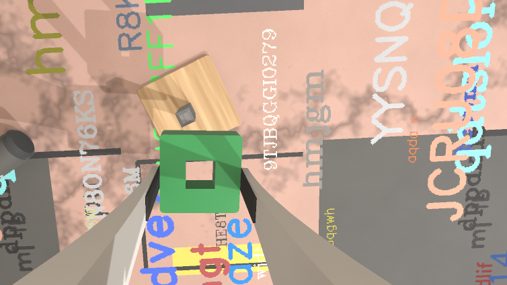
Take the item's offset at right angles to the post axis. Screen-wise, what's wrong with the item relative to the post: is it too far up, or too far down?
It's too far down on the screen.

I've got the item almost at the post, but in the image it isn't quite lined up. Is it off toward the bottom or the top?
bottom

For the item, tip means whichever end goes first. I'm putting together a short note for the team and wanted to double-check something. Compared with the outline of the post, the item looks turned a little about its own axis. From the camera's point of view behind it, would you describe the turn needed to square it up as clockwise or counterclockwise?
Counterclockwise

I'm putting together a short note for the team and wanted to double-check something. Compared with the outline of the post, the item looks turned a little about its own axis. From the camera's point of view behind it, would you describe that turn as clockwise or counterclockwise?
Clockwise

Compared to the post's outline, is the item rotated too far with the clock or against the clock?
with

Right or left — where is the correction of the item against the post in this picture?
Left
